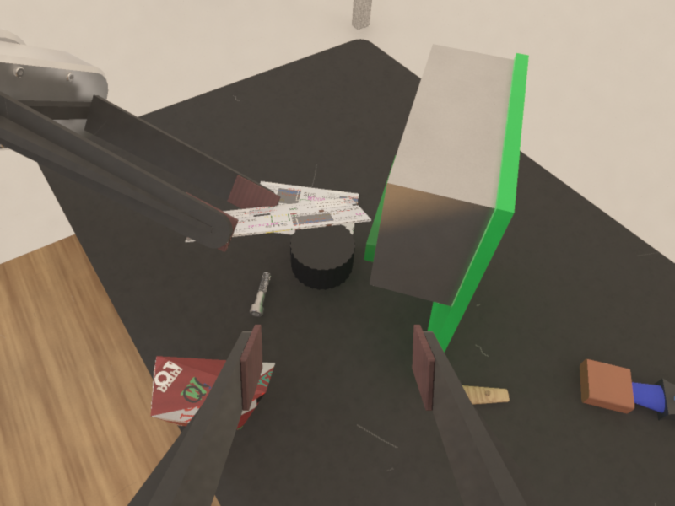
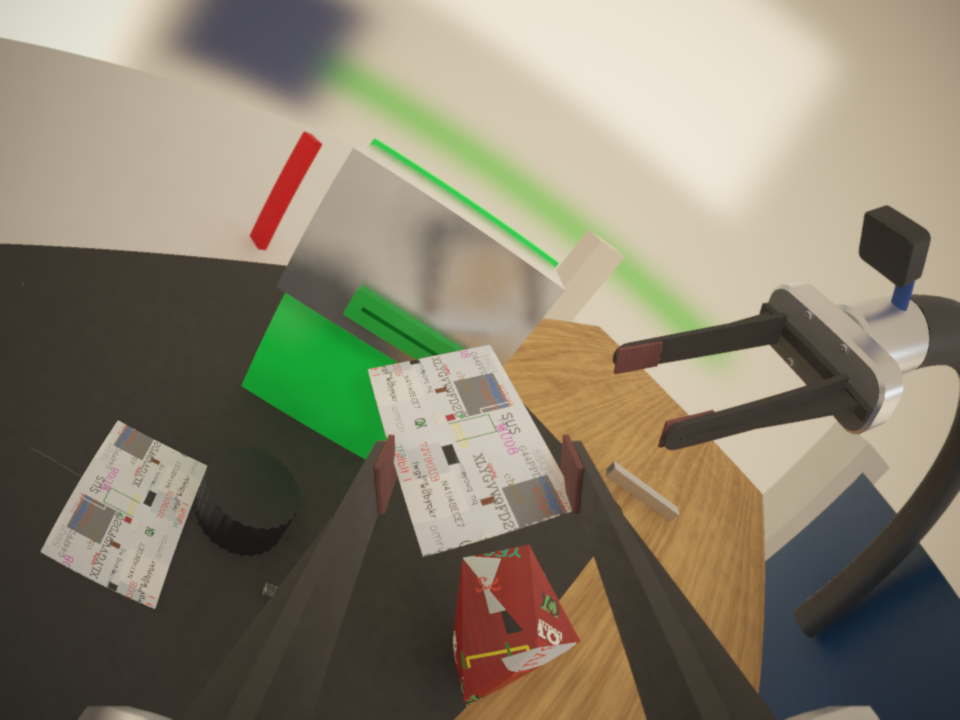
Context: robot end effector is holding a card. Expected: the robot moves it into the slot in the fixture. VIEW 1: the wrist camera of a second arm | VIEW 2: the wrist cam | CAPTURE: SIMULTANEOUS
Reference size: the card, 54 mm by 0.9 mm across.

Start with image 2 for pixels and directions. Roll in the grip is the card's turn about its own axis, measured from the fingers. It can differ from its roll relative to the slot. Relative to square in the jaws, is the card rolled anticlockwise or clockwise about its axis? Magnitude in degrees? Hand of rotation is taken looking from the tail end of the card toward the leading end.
clockwise, 3°

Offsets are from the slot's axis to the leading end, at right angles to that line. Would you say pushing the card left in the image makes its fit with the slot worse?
No

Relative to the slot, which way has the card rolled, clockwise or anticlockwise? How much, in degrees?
anticlockwise, 35°

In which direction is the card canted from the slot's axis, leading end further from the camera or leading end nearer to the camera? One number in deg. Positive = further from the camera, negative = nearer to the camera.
-10

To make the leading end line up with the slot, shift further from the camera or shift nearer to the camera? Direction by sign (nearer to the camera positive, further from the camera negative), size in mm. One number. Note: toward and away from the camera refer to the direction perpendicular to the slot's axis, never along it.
0.6

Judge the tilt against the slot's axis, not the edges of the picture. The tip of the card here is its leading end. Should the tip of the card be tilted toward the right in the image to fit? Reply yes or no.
yes

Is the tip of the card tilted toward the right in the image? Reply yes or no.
no

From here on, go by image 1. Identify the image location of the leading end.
[360, 208]

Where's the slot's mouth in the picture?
[380, 204]

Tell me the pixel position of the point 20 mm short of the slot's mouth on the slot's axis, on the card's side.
[344, 195]

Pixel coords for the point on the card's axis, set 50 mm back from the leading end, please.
[264, 218]

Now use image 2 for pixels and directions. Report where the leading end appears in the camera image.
[430, 357]

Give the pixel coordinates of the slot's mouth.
[414, 341]

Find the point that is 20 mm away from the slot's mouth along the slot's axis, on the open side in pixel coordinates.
[408, 362]

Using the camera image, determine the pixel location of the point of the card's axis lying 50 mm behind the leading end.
[468, 447]

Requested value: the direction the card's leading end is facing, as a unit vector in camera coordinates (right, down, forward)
[-0.34, -0.65, 0.68]

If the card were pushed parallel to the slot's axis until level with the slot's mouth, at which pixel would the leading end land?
[432, 347]

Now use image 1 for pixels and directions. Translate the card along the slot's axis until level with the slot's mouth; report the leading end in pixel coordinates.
[377, 212]

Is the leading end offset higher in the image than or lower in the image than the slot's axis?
lower

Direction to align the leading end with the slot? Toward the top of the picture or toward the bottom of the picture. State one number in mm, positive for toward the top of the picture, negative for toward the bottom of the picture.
4.4
